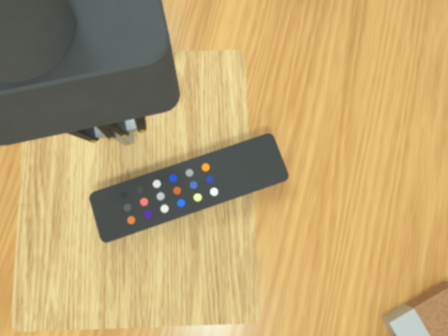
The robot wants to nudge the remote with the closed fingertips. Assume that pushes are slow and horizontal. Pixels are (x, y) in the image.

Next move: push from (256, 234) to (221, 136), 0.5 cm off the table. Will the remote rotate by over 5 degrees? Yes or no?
Yes
